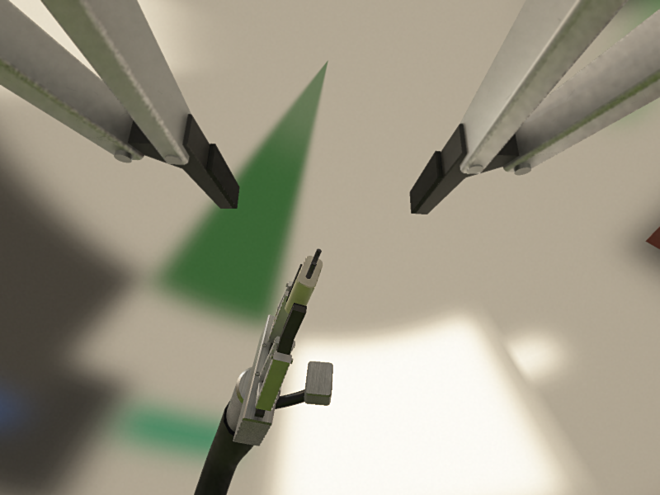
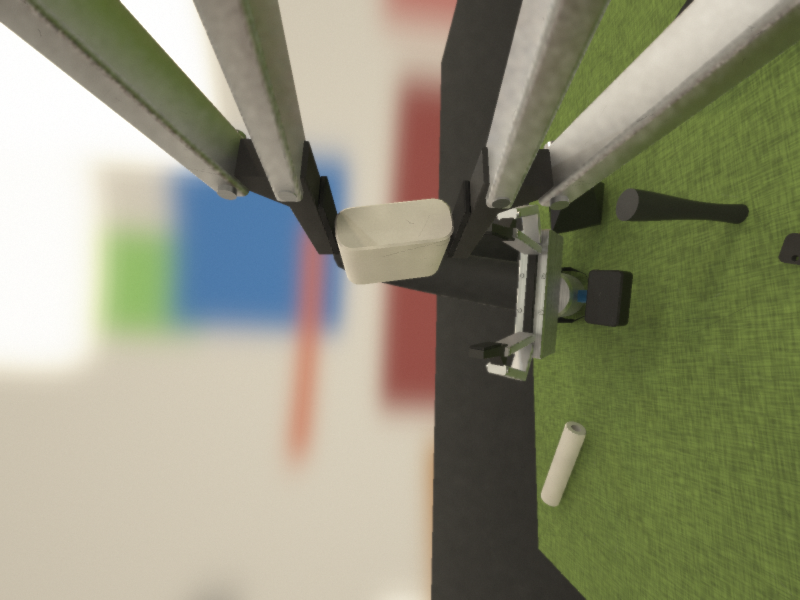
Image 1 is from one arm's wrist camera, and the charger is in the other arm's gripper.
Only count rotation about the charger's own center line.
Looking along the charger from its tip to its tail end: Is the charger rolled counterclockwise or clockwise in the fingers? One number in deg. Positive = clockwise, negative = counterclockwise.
9

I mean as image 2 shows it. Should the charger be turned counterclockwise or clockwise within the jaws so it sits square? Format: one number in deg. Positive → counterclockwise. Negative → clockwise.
-9

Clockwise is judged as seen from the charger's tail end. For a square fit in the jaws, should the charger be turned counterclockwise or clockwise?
Clockwise
